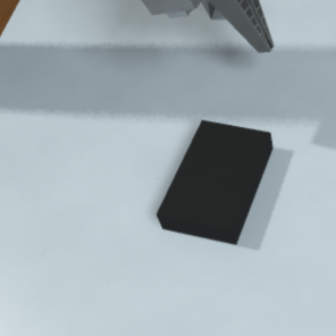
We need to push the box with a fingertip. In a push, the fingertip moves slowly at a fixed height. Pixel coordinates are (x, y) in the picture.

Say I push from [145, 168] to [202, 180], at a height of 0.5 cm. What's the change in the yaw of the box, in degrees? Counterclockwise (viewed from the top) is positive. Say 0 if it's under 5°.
0
